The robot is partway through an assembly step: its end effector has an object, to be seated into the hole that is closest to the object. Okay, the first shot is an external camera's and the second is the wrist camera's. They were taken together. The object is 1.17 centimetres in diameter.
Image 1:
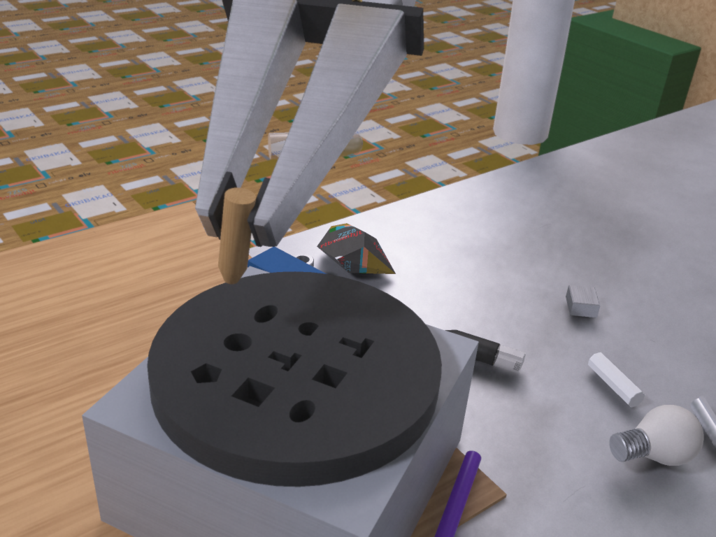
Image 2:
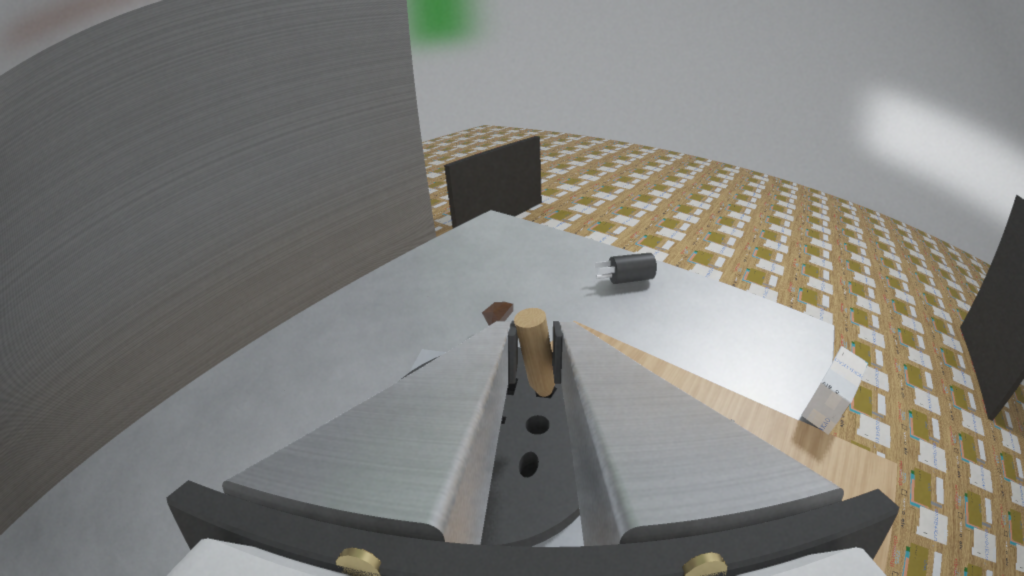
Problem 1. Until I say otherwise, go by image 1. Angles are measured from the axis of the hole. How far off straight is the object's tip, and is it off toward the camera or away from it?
4°, away from the camera
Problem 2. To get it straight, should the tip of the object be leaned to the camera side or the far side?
Lean it 4° to the camera side.
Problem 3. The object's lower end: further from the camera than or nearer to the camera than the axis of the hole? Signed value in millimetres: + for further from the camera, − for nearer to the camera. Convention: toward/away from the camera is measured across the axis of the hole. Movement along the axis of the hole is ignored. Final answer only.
+5
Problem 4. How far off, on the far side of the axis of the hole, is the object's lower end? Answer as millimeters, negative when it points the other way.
+5
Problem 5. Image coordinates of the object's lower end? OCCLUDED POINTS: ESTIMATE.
(231, 279)
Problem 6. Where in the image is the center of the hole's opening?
(237, 342)
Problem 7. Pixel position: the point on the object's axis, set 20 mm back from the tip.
(235, 239)
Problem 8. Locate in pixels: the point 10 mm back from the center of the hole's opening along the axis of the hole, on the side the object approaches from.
(237, 323)
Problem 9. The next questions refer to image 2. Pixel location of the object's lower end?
(544, 391)
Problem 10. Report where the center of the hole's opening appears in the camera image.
(537, 424)
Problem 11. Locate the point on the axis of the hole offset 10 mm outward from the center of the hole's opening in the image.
(537, 412)
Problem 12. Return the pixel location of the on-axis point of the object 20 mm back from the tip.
(538, 357)
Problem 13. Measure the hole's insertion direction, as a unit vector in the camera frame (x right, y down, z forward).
[0.04, 0.82, 0.58]
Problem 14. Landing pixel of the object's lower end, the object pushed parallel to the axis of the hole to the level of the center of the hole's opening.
(545, 430)
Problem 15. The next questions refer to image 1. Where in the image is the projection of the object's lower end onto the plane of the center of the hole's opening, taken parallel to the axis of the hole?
(233, 335)
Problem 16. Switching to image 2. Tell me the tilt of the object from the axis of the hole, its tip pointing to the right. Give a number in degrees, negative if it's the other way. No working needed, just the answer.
+7
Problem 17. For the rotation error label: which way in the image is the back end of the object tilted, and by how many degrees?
Left, 7°
